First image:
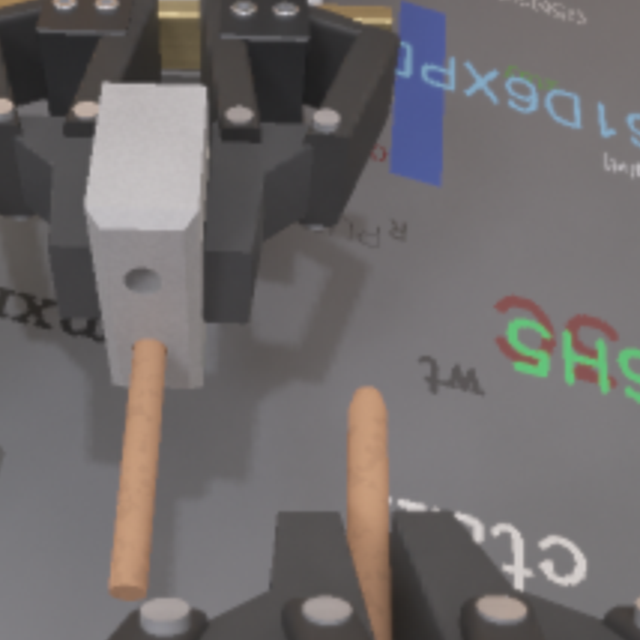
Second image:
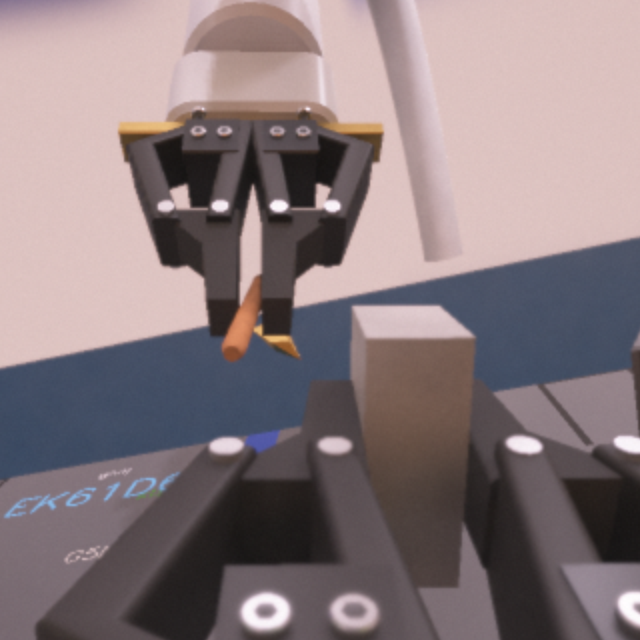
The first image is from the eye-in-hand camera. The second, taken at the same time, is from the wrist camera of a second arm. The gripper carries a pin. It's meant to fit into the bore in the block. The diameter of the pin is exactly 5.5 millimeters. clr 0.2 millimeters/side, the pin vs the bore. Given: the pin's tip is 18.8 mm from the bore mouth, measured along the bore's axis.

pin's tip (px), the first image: (367, 395)
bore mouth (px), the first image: (143, 281)
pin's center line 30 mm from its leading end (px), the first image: (368, 575)
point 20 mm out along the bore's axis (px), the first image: (132, 388)
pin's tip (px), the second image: (231, 353)
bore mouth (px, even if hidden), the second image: (393, 369)
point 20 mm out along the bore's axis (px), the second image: (381, 345)
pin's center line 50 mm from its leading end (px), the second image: (255, 295)
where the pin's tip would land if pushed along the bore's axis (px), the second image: (222, 377)
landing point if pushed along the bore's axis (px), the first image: (362, 295)
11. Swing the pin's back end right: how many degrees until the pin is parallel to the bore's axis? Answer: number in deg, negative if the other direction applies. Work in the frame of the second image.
-3
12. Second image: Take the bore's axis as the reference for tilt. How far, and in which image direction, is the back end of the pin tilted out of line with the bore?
3° to the right
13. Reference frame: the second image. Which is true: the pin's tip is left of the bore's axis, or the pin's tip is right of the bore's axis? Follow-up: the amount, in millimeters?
left, 33.5 mm
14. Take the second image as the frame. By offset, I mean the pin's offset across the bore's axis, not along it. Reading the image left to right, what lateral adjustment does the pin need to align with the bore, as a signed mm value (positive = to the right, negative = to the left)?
+33.5 mm
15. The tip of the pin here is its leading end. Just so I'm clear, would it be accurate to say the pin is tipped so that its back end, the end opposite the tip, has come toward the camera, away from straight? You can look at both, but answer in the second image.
Yes
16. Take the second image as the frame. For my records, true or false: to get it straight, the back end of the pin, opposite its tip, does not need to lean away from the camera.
False
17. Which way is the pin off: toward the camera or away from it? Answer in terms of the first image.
Away from the camera, 2.0 mm.
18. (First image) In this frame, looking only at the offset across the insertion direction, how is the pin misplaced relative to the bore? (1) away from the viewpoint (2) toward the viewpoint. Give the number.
1
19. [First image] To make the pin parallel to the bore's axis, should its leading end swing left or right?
left
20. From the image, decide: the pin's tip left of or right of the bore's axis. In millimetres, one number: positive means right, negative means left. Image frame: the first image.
33.5
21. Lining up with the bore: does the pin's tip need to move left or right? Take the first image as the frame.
left
